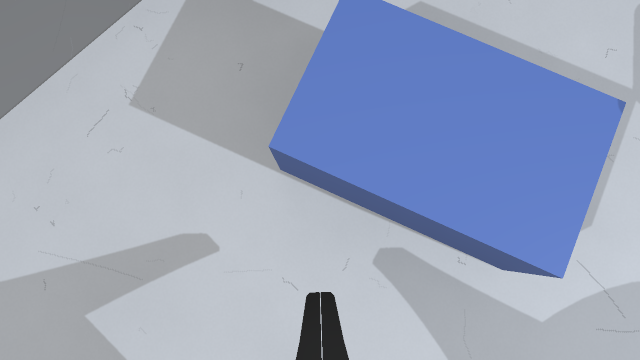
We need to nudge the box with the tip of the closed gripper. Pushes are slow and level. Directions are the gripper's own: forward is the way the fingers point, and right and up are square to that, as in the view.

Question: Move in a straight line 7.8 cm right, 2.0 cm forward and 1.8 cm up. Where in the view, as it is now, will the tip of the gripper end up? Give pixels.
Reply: [601, 186]

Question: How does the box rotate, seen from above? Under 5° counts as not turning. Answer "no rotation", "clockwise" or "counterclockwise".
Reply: counterclockwise
